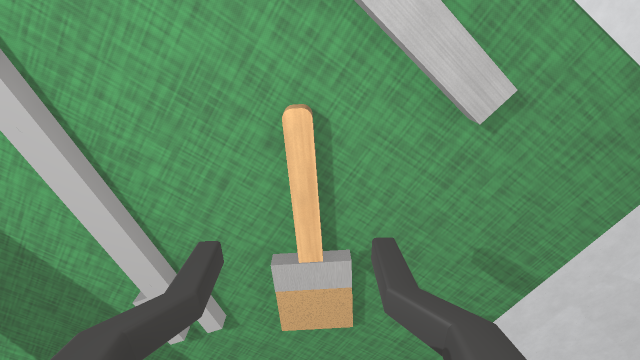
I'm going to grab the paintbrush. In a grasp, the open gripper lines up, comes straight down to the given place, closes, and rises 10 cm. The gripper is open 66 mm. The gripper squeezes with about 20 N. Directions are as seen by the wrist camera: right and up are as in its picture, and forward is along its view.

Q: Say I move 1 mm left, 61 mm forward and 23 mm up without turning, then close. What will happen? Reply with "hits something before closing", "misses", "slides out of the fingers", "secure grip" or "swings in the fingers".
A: misses
